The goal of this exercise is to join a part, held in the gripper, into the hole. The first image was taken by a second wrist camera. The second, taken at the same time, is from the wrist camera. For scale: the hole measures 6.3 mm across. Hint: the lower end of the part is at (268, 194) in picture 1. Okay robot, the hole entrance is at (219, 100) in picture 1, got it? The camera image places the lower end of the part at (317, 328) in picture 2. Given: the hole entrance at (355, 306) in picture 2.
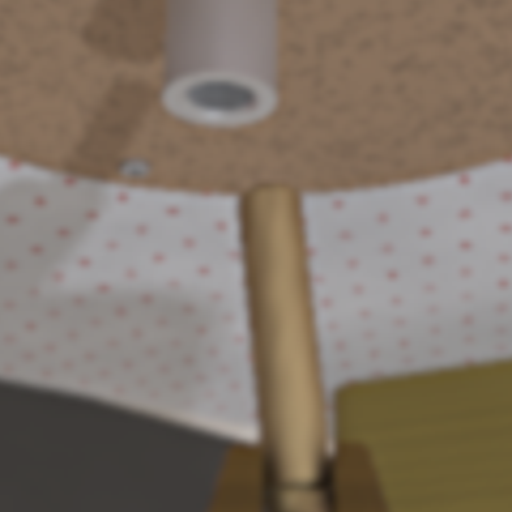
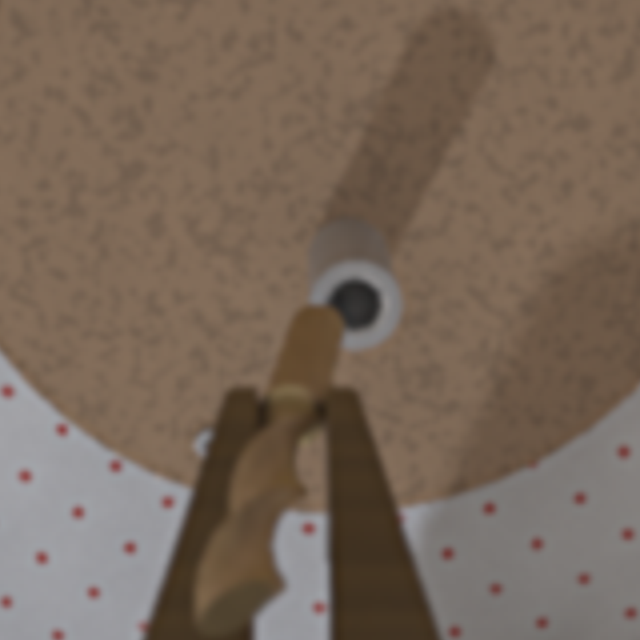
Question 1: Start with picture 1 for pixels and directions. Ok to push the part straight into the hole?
No. Swing the part's rear end 6.0° to the left, pivoting on its leading end. Move the part 5 mm to the left. Then push it straight in.
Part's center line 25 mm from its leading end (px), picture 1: (297, 466)
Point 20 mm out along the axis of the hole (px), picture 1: (215, 304)
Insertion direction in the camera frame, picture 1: [0.00, -0.93, 0.37]
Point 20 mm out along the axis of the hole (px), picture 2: (365, 363)
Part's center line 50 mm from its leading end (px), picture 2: (256, 533)
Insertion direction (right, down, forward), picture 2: [0.00, -0.32, 0.95]
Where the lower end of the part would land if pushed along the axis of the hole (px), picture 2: (315, 303)
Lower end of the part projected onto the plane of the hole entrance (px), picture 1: (269, 101)

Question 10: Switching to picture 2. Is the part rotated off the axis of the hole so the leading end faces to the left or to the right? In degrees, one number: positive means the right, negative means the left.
5.9

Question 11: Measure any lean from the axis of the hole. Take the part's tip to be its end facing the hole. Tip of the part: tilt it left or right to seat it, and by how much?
Left by 5.9°
